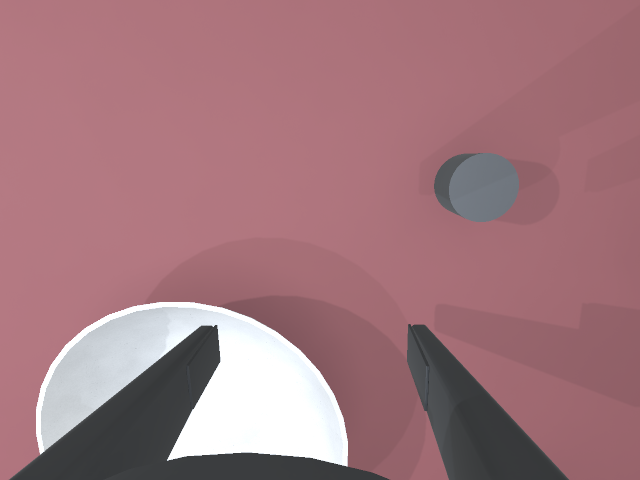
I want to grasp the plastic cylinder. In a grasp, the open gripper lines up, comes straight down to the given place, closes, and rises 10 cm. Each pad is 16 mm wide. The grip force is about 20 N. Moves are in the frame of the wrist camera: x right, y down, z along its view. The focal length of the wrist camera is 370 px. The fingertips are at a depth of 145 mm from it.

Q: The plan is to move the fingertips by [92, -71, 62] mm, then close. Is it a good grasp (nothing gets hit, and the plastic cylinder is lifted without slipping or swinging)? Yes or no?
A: Yes

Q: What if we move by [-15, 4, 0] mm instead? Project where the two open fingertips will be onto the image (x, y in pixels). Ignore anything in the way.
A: [181, 352] and [369, 351]

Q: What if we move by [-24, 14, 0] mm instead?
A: [157, 378] and [344, 379]
